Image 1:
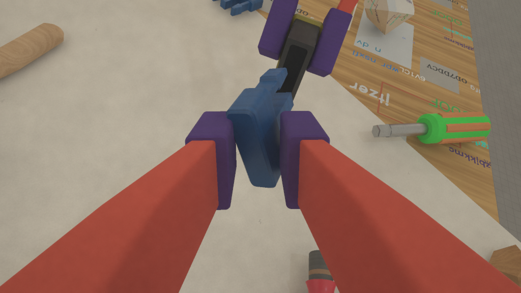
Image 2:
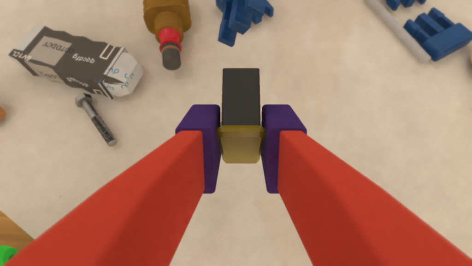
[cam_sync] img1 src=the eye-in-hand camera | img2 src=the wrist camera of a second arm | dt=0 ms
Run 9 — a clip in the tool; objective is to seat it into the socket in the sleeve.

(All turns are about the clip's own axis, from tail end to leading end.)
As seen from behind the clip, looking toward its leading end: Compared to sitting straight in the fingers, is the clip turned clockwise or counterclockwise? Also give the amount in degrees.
Counterclockwise, 15.1°
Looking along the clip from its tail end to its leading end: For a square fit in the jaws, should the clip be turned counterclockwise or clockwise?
Clockwise
